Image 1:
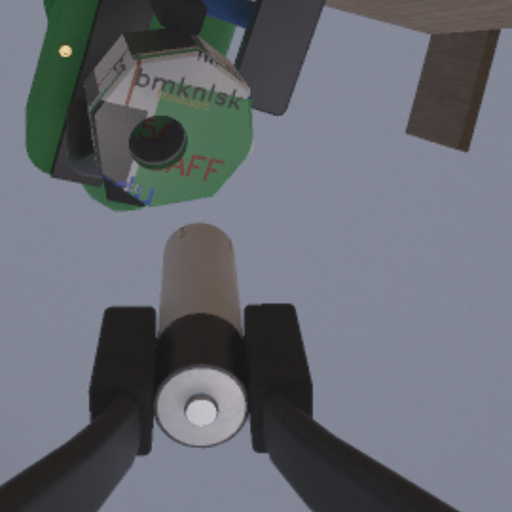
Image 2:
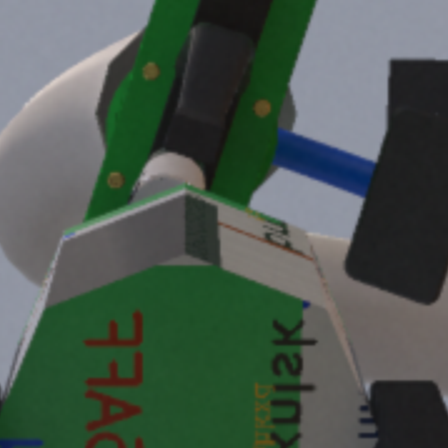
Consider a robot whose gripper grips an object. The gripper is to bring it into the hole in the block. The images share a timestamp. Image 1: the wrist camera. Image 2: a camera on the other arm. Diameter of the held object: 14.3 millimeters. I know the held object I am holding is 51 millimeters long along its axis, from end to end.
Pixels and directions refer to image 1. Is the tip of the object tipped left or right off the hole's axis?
right
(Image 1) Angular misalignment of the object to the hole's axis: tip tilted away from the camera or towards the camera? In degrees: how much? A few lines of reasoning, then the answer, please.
Tip at [199, 254]
50 mm back along its center line: [201, 407]
If it were straight, that would be at [262, 428]
The difference has a component of 37.1 px towards the camera
At about 5.36 px/mm, that's 37.1 / 5.36 = 6.9 mm
Its tail end leans asin(6.9 / 50) = 8° that way, so its tip points away from the camera
So: 8° away
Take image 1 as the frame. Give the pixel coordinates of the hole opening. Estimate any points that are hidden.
[158, 142]
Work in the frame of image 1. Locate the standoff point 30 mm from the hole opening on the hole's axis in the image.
[177, 194]
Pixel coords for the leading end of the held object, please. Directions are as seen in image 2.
[164, 212]
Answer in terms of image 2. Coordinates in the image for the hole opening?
[157, 359]
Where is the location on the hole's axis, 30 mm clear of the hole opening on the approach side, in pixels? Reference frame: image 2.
[161, 271]
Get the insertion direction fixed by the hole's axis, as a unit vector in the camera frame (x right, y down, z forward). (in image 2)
[0.00, 0.23, -0.97]
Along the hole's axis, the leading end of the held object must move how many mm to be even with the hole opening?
56.9 mm
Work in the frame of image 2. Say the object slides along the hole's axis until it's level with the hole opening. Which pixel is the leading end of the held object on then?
[156, 359]
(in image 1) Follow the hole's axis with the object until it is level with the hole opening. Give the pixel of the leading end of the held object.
[158, 143]
